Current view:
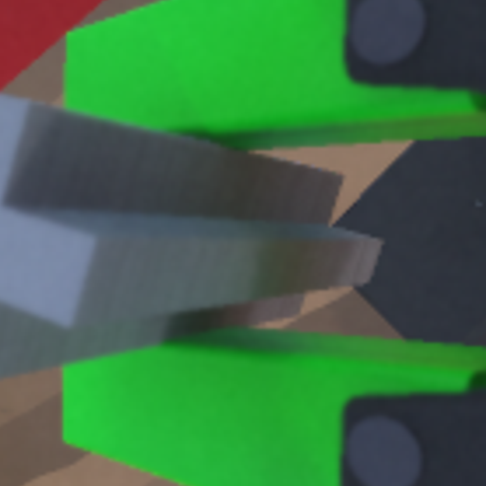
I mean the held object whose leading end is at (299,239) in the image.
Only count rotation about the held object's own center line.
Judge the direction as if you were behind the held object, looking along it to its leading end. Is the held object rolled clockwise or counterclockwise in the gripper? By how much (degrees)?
Clockwise, 17°

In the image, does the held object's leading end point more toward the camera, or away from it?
Away

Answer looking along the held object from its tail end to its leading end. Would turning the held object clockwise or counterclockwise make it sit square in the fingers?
Counterclockwise

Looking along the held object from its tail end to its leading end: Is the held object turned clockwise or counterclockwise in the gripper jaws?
Clockwise
